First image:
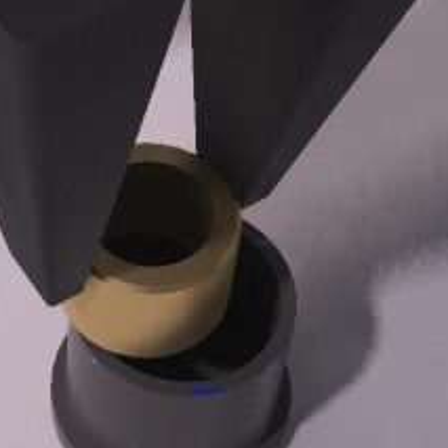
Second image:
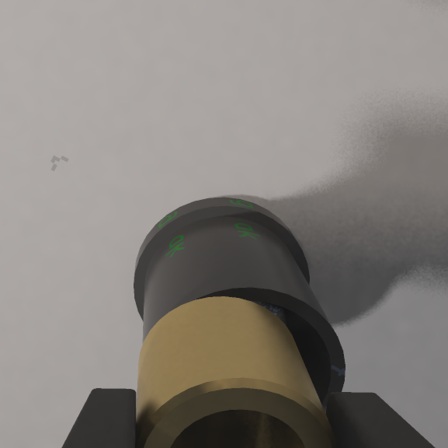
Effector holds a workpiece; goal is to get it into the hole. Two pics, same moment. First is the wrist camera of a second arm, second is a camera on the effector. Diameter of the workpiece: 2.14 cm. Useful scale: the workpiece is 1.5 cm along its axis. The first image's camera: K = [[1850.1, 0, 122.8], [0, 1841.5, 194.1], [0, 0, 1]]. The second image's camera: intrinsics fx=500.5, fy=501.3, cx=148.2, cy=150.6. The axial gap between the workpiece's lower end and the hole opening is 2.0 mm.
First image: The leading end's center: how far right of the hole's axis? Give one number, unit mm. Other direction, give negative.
-5.0
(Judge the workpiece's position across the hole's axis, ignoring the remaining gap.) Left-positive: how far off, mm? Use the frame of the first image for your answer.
5.0 mm
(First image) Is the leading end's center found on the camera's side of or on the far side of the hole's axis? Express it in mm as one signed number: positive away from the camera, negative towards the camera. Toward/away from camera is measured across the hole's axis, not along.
0.1
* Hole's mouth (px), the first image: (183, 295)
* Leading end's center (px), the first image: (143, 282)
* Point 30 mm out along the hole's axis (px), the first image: (202, 154)
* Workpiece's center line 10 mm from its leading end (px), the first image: (148, 237)
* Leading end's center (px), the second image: (218, 367)
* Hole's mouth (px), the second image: (243, 377)
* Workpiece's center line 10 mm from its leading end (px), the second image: (229, 427)
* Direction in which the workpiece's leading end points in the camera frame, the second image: [0.01, -0.28, 0.96]
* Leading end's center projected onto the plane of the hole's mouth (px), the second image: (216, 357)
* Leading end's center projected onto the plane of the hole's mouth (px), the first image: (142, 290)
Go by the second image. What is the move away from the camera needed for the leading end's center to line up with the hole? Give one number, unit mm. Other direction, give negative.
4.1
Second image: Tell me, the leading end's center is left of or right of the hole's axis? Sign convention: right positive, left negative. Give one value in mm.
-3.0
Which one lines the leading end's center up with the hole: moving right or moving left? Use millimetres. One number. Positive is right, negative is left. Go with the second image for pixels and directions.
3.0
